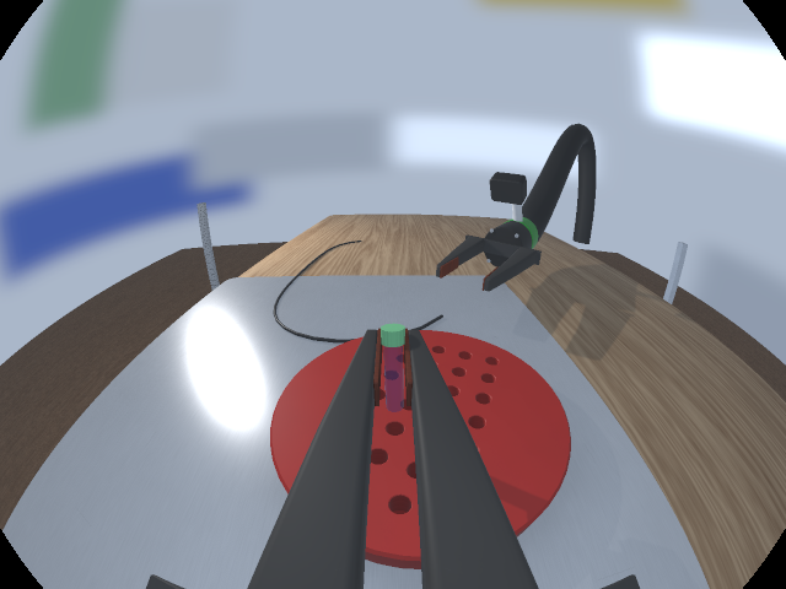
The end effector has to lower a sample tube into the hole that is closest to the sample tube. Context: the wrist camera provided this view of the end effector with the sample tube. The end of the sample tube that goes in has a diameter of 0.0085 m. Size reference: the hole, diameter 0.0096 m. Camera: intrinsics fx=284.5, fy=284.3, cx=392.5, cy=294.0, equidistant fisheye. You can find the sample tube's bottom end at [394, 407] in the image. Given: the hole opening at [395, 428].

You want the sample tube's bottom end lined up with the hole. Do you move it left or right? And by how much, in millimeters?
0 mm
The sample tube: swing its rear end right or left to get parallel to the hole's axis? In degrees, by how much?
right, 1°
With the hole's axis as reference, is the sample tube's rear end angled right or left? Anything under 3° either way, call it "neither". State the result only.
neither
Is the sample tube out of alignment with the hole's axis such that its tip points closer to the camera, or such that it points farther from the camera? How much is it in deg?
closer, 11°
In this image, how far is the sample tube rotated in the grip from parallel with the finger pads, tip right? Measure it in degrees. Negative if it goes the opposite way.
+1
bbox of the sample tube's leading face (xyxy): [386, 403, 402, 412]
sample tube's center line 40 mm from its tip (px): [392, 331]
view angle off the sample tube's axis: 54°
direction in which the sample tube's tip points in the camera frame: [0.02, 0.97, 0.23]
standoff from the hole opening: 16 mm
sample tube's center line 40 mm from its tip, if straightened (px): [395, 339]
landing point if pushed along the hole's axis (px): [394, 427]
